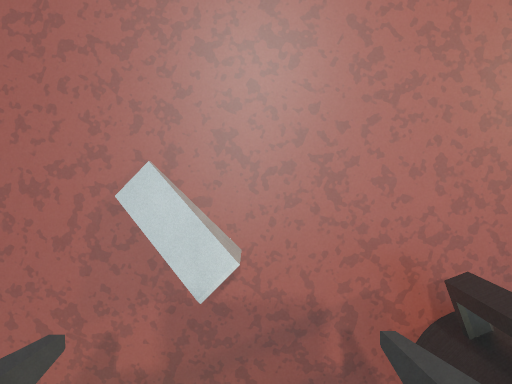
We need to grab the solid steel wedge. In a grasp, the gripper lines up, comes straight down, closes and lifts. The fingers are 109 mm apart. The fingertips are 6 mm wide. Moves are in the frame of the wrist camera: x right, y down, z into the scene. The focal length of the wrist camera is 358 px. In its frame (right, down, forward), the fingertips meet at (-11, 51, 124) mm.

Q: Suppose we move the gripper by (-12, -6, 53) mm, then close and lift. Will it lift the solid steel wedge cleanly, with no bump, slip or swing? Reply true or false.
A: false

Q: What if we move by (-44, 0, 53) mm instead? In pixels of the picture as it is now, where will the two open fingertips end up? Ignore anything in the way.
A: (32, 296) and (254, 294)
